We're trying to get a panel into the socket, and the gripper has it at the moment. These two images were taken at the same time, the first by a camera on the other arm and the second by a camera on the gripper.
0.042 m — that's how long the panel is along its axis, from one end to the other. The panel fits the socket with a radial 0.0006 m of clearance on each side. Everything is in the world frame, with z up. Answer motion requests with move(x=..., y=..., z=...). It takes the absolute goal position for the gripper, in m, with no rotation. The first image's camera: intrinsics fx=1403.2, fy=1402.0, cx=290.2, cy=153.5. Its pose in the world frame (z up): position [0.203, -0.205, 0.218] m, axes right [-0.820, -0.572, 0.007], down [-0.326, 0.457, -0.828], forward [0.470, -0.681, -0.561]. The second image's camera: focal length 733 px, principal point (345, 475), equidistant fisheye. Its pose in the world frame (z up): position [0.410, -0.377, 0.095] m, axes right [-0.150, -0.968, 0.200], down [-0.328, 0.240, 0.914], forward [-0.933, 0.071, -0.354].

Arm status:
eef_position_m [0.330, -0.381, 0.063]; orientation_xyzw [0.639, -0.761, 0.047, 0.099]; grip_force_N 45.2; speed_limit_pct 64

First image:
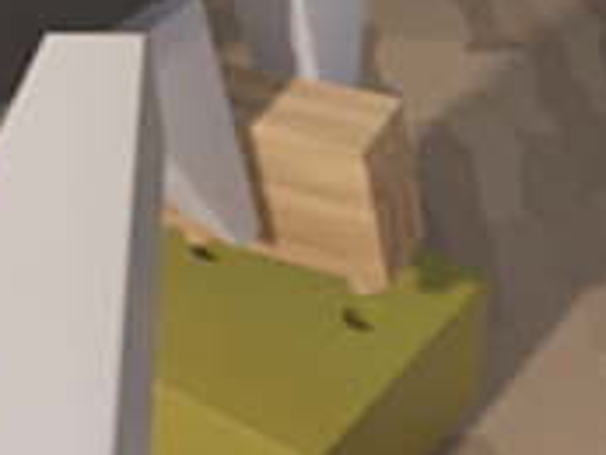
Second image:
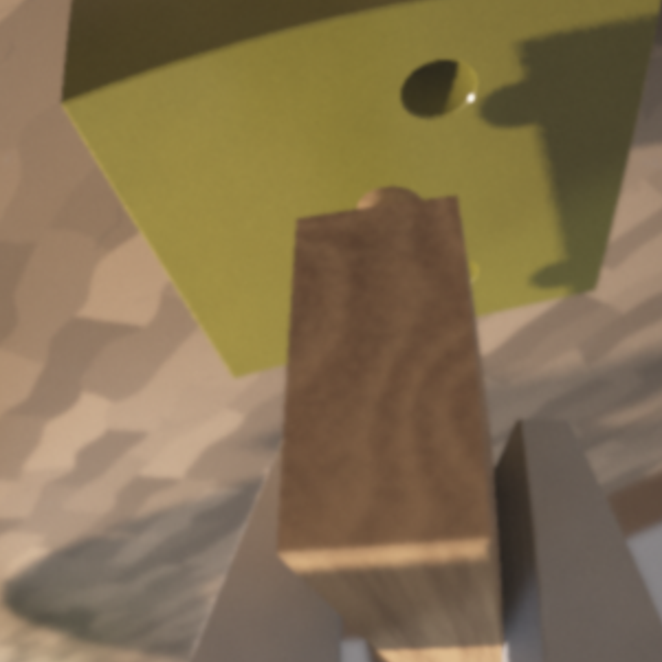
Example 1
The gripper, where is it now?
[0.330, -0.381, 0.063]
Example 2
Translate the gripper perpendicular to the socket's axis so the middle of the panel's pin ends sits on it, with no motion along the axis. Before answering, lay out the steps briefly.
Now at [0.330, -0.381, 0.063]
Move by [0.005, -0.008, 0.000]
x: 0.330 + 0.005 = 0.335
y: -0.381 - 0.008 = -0.389
z: 0.063 + 0.000 = 0.063
Answer: move(x=0.335, y=-0.389, z=0.063)
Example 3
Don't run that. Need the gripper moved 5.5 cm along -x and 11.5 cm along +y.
move(x=0.275, y=-0.266, z=0.063)
